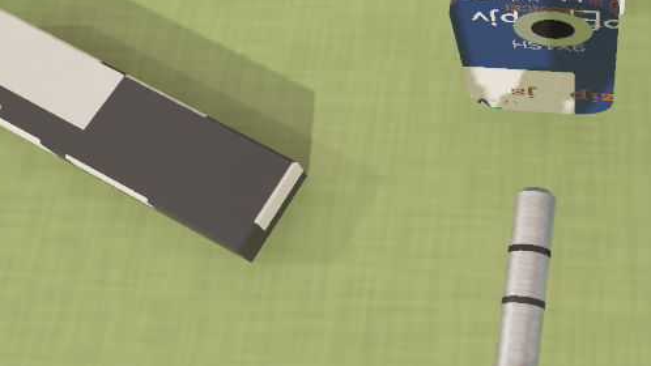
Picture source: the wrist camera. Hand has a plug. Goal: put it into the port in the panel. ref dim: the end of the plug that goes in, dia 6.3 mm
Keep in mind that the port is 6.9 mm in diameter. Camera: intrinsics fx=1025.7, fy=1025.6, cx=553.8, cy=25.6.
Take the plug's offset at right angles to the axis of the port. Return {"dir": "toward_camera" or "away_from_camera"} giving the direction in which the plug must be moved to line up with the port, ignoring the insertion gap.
{"dir": "toward_camera"}
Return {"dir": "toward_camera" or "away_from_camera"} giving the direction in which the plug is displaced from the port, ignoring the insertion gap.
{"dir": "away_from_camera"}
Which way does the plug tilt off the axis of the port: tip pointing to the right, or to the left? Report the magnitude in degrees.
right, 1.9 deg
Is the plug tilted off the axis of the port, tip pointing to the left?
no
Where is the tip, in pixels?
(536, 191)
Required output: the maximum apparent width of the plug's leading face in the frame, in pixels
29 px
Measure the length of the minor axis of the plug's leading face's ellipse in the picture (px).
9 px
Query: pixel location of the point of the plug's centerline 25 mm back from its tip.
(516, 361)
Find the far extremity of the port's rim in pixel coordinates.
(552, 38)
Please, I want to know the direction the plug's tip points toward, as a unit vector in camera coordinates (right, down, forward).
[0.11, -0.89, 0.45]
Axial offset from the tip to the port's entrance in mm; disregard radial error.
24.5 mm
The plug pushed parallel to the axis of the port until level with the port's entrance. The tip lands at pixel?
(549, 45)
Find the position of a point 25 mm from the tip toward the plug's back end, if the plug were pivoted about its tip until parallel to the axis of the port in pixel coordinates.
(522, 362)
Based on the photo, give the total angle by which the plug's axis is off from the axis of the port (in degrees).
2.2 deg
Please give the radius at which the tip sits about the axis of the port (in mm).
6.2 mm
